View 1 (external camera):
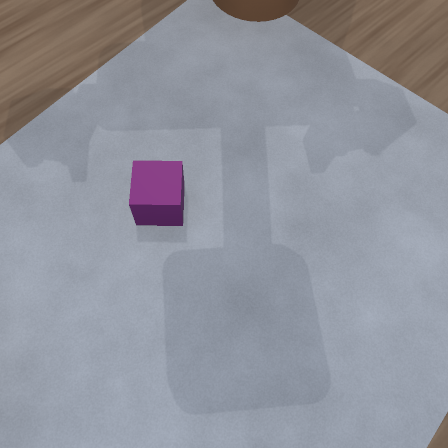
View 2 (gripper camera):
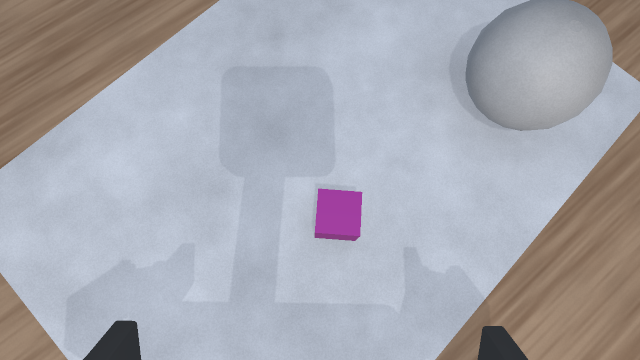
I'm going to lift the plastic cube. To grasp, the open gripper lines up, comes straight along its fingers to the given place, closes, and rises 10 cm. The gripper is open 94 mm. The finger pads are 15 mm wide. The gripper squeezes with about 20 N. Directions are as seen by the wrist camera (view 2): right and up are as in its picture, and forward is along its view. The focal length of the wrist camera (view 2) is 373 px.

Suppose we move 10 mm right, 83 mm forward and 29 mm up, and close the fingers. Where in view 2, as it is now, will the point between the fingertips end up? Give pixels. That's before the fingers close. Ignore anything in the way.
(335, 215)

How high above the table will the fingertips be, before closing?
11 mm

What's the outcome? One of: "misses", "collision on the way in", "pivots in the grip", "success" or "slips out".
success
